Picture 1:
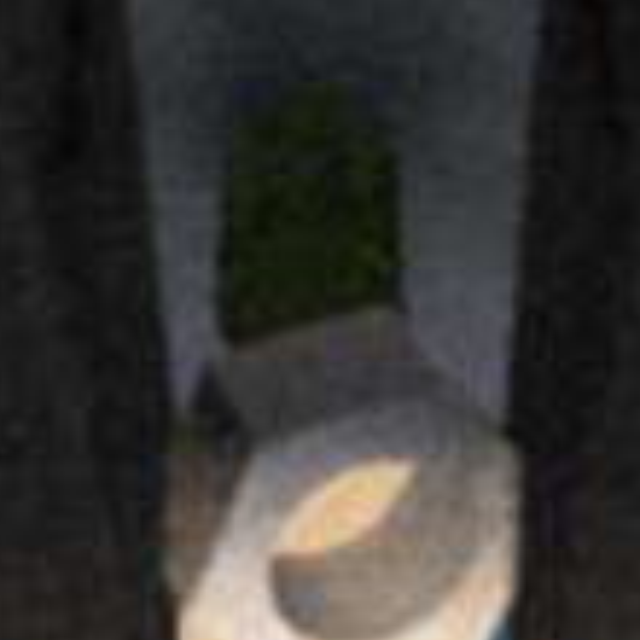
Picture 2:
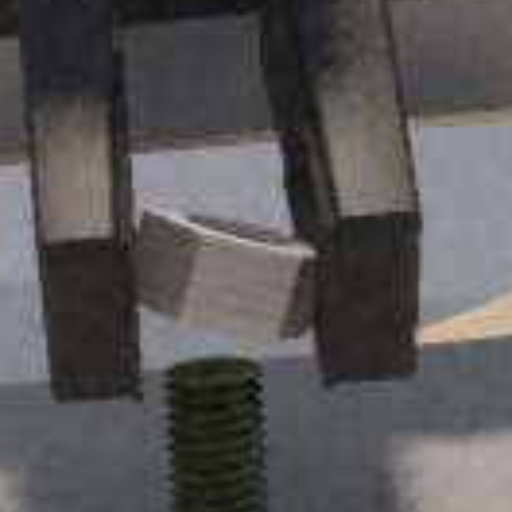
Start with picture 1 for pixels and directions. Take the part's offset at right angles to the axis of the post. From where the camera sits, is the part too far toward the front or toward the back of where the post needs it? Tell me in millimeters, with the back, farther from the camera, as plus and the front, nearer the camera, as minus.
+3.9 mm
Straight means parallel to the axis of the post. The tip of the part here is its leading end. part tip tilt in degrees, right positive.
-19
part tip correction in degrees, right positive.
19
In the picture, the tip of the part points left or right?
left
